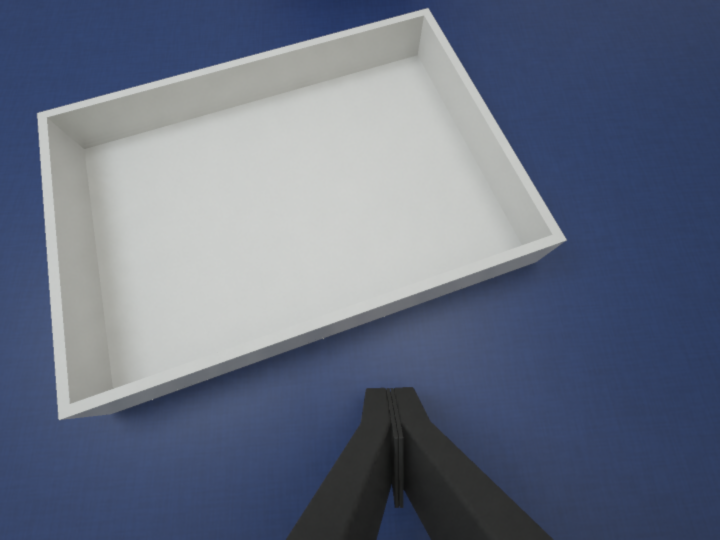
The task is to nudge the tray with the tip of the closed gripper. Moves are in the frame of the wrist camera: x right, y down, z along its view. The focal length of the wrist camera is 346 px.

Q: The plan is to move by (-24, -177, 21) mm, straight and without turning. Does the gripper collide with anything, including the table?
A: Yes

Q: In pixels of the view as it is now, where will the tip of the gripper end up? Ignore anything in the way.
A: (333, 5)

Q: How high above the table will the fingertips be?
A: 44 mm
